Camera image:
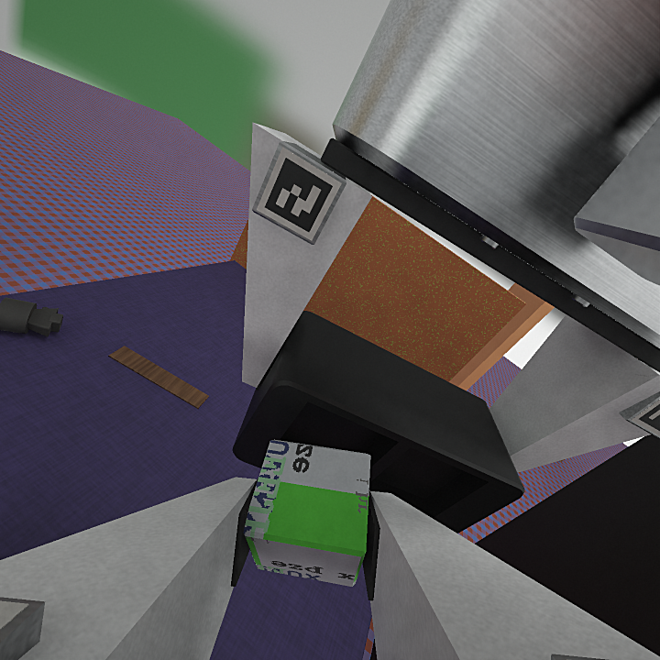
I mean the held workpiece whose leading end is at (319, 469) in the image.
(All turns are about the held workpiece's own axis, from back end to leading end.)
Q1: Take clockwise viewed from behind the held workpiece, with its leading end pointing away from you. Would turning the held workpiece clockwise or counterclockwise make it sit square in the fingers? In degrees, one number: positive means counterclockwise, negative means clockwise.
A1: -3

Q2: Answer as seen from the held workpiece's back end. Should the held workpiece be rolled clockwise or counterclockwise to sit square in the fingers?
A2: Clockwise
